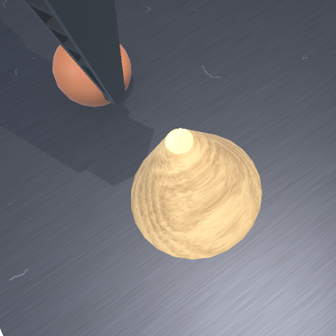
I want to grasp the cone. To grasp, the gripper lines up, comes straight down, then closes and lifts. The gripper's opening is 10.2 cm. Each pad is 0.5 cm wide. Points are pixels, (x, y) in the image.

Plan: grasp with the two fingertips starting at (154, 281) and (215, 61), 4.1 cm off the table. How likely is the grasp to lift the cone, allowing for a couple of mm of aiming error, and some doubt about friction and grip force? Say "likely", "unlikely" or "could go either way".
likely
